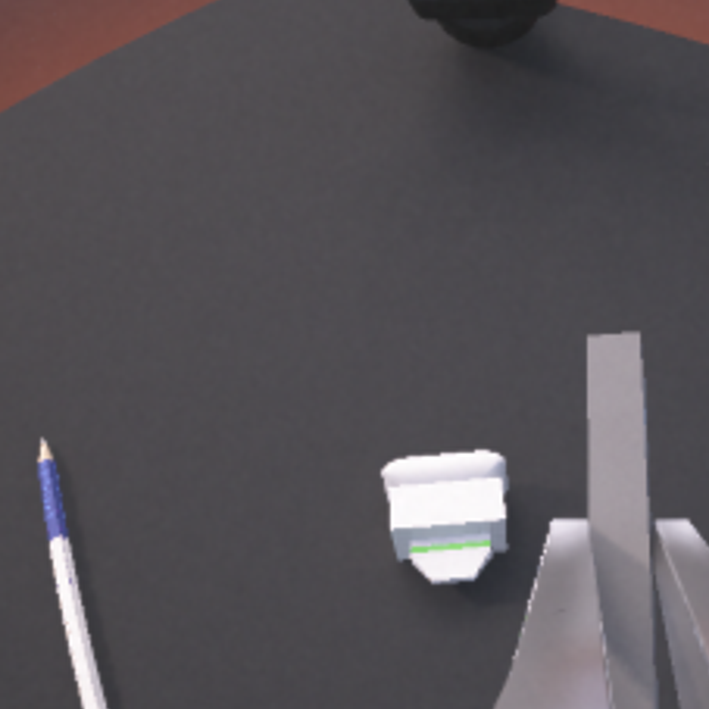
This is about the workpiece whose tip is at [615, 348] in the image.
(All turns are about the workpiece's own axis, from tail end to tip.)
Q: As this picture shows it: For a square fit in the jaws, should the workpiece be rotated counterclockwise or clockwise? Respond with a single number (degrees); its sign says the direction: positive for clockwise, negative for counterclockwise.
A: +10
